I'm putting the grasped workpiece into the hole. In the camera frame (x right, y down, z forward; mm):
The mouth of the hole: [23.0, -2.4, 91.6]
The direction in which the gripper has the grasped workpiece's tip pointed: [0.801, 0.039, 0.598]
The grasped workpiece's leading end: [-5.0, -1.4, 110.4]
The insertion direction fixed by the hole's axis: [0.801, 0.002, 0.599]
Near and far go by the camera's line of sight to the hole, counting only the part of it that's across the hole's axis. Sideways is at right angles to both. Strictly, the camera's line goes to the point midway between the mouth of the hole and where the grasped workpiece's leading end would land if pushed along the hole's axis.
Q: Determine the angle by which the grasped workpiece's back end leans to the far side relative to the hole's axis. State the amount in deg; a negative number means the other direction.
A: 0
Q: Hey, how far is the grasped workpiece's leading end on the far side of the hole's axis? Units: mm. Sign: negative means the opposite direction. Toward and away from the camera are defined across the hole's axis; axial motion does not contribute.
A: 31.8
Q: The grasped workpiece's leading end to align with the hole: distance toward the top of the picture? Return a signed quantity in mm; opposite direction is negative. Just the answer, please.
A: 1.9
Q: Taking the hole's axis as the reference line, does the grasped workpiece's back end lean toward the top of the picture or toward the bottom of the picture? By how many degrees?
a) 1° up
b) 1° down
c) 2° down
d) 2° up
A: d
